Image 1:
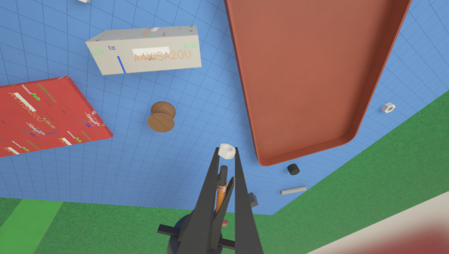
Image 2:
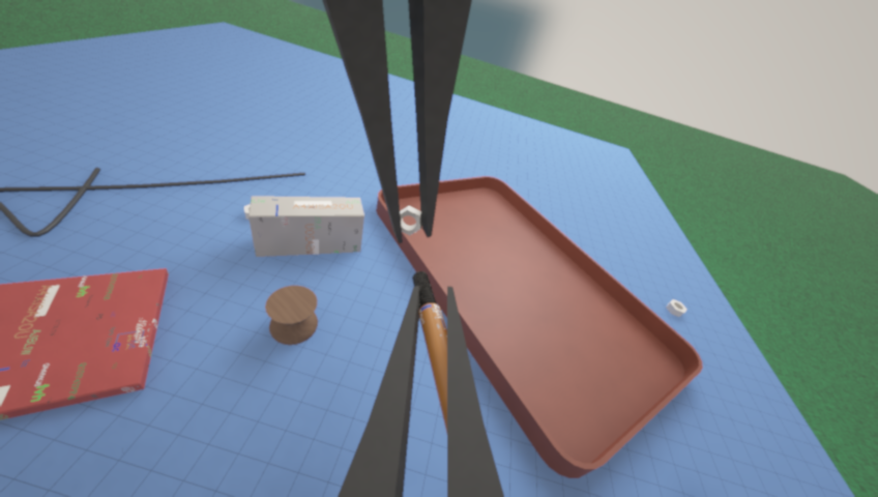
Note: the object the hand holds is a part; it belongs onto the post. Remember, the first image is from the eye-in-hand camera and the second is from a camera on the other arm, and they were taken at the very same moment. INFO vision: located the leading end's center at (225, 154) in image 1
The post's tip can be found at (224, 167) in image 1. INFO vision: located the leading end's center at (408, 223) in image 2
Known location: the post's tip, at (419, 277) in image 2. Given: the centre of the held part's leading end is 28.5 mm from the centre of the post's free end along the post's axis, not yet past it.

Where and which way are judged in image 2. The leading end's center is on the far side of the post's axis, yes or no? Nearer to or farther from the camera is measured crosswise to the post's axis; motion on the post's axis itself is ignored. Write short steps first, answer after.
Image 2: leading end at (408, 223), post at (419, 277)
Image 1: leading end at (225, 154), post at (224, 167)
Let g be the gap along the axis, d the offset away from image 2's camera, and s the offset to the right in image 2
s ≈ 2.0 mm
In image 2 it looks 29.3 mm out along the axis: 0.64 g - 0.77 d + 0.01 s = 29.3
In image 1 it looks 10.6 mm out along the axis: 0.72 g + 0.68 d - 0.1 s = 10.6
Solving: g = 28.5 mm, d = -14.3 mm
Answer: no
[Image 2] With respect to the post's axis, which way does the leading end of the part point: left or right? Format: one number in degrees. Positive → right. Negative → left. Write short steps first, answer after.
Leading end at (408, 223)
10 mm back along its center line: (410, 216)
If it were straight, that would be at (406, 214)
The difference has a component of 3.8 px right
At about 1.79 px/mm, that's 3.8 / 1.79 = 2.1 mm
Its rear end leans asin(2.1 / 10) = 12° that way, so its leading end points left
Answer: -12
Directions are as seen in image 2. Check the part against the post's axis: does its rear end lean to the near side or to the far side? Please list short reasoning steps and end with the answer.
Leading end at (408, 223)
10 mm back along its center line: (410, 216)
If it were straight, that would be at (406, 214)
The difference has a component of 3.1 px to the far side
At about 1.58 px/mm, that's 3.1 / 1.58 = 2.0 mm
Its rear end leans asin(2.0 / 10) = 12° that way, so its leading end points to the near side
Answer: far side
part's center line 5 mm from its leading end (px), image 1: (227, 149)
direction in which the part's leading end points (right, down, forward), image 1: [-0.32, 0.88, 0.34]
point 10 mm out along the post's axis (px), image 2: (416, 265)
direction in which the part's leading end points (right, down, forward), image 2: [-0.03, 0.43, -0.90]
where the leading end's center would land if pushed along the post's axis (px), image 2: (417, 252)
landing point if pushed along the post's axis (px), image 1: (222, 178)
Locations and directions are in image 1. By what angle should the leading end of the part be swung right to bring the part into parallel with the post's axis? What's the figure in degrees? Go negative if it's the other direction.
14
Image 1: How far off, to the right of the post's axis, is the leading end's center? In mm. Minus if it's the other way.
0.0
